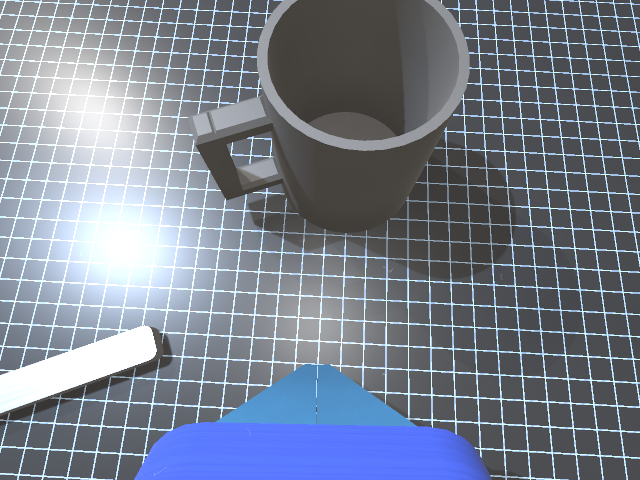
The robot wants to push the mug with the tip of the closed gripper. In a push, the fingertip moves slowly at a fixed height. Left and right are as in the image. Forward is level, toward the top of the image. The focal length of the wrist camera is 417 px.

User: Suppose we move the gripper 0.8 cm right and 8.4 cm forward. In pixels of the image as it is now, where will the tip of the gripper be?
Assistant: (335, 181)

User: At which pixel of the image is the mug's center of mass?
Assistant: (338, 136)

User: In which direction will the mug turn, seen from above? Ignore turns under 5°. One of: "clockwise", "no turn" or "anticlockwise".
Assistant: no turn
